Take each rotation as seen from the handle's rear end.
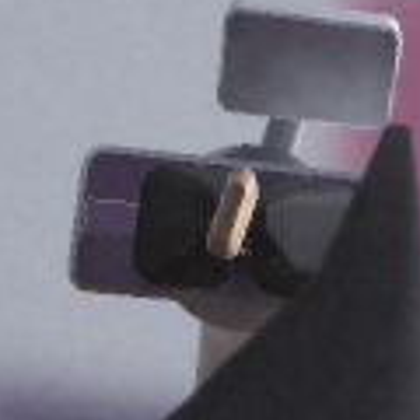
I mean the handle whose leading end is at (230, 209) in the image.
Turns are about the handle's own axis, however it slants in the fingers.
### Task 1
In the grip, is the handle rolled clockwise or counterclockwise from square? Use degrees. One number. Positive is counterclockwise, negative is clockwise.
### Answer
13
